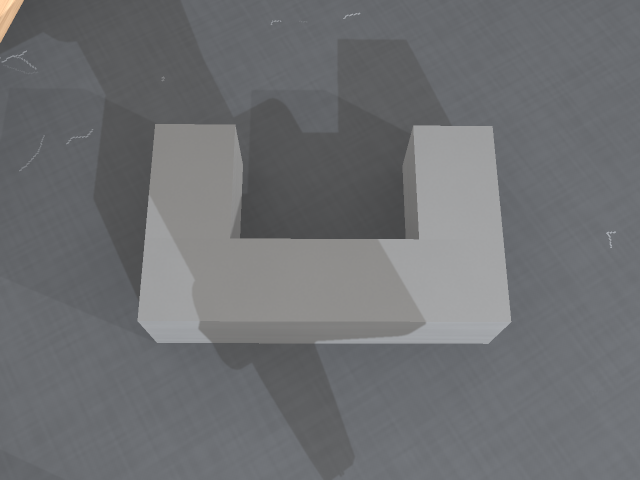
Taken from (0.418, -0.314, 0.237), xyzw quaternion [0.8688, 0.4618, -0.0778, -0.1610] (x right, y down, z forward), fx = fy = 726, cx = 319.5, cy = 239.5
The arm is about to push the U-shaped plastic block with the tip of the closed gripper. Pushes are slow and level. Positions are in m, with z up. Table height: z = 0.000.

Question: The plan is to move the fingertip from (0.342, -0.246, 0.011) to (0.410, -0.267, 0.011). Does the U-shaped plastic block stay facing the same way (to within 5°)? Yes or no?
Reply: No
